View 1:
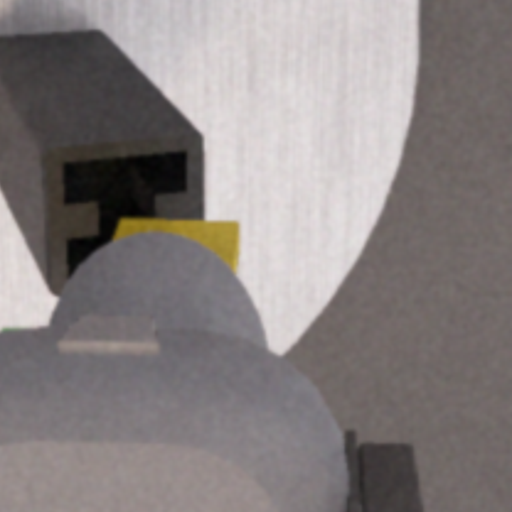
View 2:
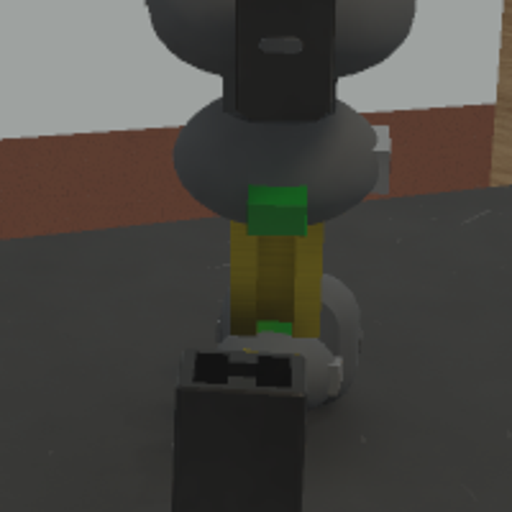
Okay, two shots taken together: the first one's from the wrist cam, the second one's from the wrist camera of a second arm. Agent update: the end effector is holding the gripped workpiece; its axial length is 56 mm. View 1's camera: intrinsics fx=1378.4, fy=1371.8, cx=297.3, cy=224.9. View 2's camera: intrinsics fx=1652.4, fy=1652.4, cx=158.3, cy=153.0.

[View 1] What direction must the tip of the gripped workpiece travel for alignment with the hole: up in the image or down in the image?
Up
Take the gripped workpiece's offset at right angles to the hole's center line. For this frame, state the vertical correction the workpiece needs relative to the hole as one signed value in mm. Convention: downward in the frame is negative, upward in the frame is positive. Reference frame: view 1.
+4.1 mm
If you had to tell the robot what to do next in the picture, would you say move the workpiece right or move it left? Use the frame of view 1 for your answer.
I'd say move it left.
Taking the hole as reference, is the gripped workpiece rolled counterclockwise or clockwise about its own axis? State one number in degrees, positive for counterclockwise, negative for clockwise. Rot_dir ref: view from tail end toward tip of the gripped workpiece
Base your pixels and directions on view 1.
0
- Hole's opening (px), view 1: (127, 215)
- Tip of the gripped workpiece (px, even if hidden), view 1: (181, 272)
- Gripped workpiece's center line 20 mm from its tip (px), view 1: (162, 358)
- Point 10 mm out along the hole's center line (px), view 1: (151, 250)
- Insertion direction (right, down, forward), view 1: [-0.35, -0.36, 0.86]
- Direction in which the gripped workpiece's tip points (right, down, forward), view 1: [0.01, -0.35, 0.94]
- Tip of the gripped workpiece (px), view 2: (274, 311)
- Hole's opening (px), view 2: (242, 369)
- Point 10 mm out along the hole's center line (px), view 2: (245, 297)
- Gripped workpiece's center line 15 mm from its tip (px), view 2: (276, 219)
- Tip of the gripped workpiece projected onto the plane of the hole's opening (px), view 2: (272, 362)
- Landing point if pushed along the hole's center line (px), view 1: (162, 245)
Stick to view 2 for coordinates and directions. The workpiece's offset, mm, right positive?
4.0 mm
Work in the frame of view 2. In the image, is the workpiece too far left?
No
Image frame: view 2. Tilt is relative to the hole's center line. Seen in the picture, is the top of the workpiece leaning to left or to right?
left
